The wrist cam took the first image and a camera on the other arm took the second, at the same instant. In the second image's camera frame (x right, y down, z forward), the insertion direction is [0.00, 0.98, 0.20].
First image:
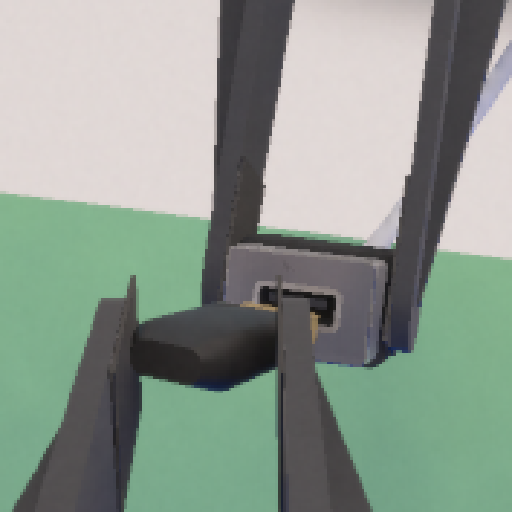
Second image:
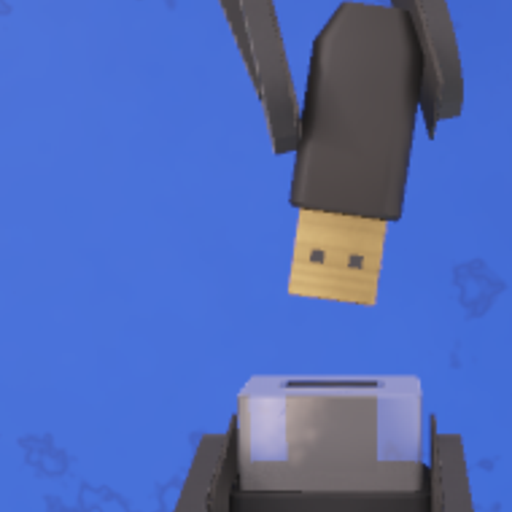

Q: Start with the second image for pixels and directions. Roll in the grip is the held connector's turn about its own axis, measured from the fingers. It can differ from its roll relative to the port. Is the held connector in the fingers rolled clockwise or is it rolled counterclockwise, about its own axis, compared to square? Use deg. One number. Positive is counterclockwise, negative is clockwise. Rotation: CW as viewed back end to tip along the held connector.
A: -8
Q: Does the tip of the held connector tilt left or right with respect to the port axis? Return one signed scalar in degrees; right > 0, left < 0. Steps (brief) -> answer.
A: Tip at (331, 299)
30 mm back along its center line: (363, 86)
If it were straight, that would be at (331, 82)
The difference has a component of 32.6 px right
At about 7.3 px/mm, that's 32.6 / 7.3 = 4.5 mm
Its back end leans asin(4.5 / 30) = 9° that way, so its tip points left
So: -9
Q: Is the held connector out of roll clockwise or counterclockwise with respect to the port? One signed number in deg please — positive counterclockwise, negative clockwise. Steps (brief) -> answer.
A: Across its tip, its midline runs from (289, 293) to (374, 306)
Matched to the port, that would run from (288, 293) to (374, 306)
So it's rolled about 2° clockwise
So: -2
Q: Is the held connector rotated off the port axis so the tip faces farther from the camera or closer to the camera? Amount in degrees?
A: 3 deg closer
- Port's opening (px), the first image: (296, 306)
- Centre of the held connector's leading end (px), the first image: (280, 322)
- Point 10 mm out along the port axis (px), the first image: (284, 310)
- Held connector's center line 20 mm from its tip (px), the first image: (230, 339)
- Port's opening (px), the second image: (331, 384)
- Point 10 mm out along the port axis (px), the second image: (331, 312)
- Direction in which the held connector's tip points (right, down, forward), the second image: [-0.15, 0.98, 0.13]
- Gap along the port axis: 11.6 mm
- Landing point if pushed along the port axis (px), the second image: (332, 382)
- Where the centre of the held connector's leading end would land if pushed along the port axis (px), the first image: (295, 317)
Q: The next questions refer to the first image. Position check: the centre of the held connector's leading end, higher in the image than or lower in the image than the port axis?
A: Lower
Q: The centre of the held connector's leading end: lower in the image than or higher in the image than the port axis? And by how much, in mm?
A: 1.7 mm lower
